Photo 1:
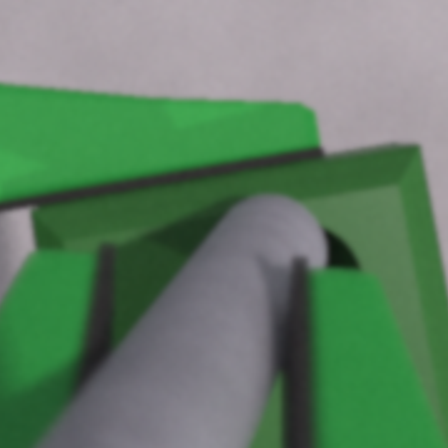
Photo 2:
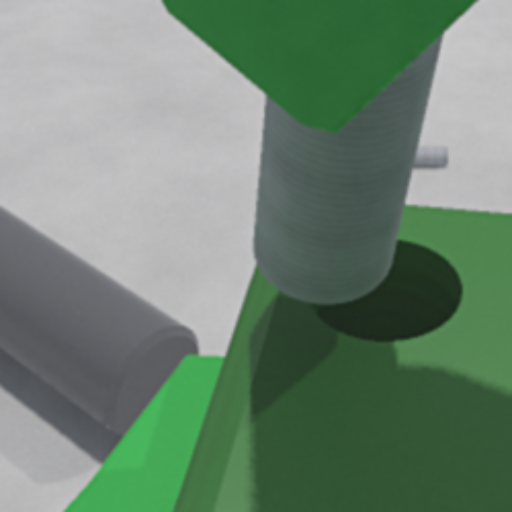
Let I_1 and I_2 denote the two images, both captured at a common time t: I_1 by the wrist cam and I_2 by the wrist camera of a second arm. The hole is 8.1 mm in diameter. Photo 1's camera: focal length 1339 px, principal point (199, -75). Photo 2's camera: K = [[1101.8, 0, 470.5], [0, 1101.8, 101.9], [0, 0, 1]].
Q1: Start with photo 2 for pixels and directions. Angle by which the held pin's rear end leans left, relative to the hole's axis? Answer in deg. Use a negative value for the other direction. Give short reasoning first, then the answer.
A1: Tip at (323, 246)
10 mm back along its center line: (346, 101)
If it were straight, that would be at (324, 69)
The difference has a component of 23.6 px right
At about 23.03 px/mm, that's 23.6 / 23.03 = 1.0 mm
Its rear end leans asin(1.0 / 10) = 6° that way, so its tip points left
Final answer: -6

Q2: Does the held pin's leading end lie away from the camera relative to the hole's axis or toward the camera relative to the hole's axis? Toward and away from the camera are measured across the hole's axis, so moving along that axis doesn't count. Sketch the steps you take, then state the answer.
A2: Tip at (323, 246), hole at (385, 287)
Gap along the axis ≈ 3.7 mm
Pushed straight in, it lands at (323, 303)
Its miss has a component of 16.3 px toward the camera
Scale that way ≈ 12.97 px/mm
Offset = 16.3 / 12.97 = 1.3 mm
Final answer: toward

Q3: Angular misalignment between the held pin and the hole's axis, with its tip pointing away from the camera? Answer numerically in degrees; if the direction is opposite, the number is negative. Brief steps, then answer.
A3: If it were straight, the held pin would be seen about 51° from end-on
It's seen about 38° from end-on
Its rear end leans 51 - 38 = 13° toward the camera, so its tip points away from the camera
Final answer: 13
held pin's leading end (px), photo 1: (270, 250)
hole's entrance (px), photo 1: (301, 287)
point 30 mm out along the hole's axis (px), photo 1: (343, 368)
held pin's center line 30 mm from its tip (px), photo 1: (158, 437)
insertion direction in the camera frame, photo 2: [-0.07, 0.85, 0.51]
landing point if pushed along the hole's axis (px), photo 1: (268, 245)
